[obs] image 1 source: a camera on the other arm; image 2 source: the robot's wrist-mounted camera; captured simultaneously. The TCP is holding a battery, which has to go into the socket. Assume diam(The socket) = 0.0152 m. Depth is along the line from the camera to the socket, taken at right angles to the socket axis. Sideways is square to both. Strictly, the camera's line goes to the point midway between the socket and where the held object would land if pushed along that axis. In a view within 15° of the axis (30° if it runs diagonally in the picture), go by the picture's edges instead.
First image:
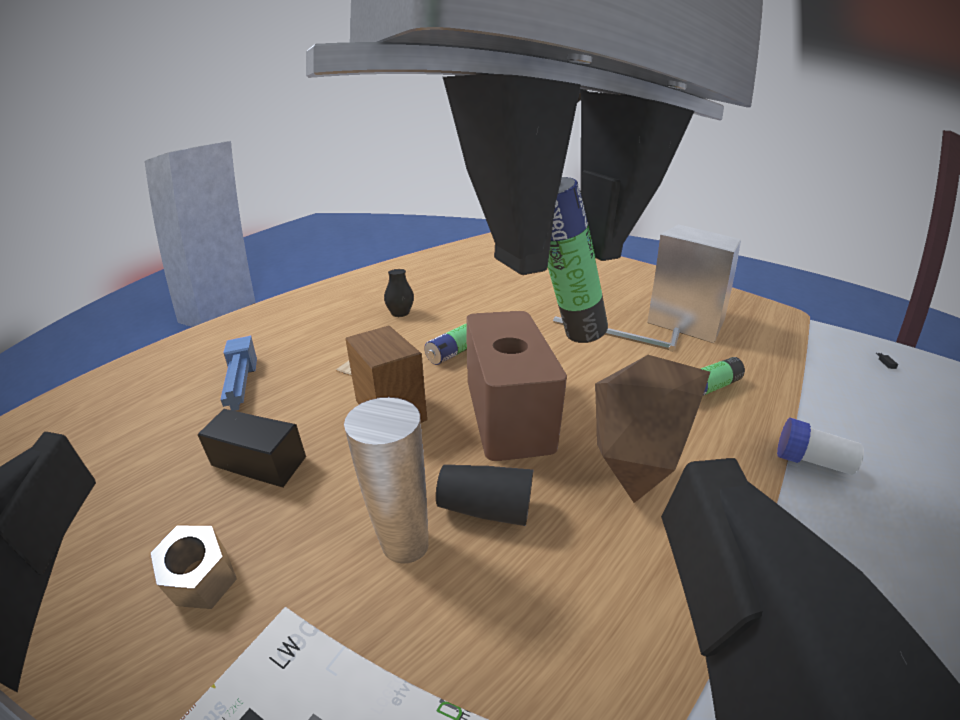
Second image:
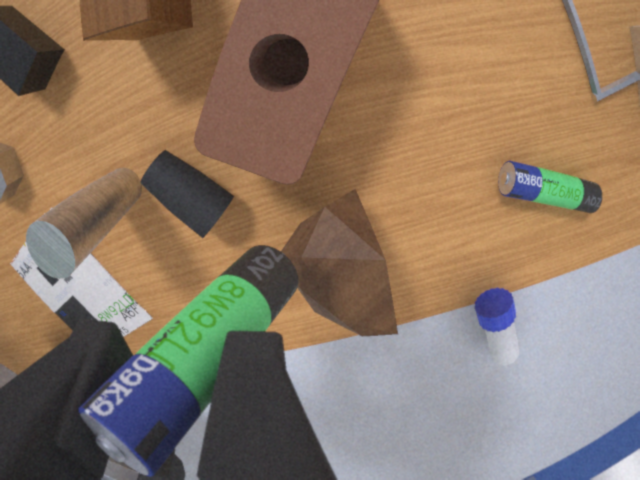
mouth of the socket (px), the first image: (510, 345)
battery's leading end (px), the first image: (586, 329)
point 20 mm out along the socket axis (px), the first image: (511, 301)
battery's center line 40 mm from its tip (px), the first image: (560, 219)
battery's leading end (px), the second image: (270, 272)
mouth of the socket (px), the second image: (278, 62)
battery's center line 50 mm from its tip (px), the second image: (113, 445)
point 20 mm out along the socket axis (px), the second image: (267, 64)
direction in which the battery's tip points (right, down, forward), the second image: [0.36, -0.44, 0.82]
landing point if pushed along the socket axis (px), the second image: (281, 222)
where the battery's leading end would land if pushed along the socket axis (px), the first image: (578, 395)
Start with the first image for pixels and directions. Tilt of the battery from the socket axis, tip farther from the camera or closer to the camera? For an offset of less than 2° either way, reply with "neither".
farther
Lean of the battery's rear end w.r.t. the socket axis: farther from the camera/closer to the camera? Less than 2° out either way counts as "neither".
closer
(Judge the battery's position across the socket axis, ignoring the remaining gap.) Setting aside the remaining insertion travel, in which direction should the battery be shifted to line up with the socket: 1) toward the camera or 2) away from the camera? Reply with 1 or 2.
2
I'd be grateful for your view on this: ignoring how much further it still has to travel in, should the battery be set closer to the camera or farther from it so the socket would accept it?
farther
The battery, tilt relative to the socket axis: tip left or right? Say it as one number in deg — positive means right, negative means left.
16
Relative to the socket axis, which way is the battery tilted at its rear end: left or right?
left
